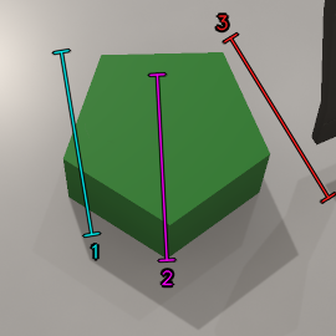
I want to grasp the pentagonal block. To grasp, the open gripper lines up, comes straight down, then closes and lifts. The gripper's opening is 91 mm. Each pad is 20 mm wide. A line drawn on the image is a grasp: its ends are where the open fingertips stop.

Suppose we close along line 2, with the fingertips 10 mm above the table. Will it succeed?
Yes
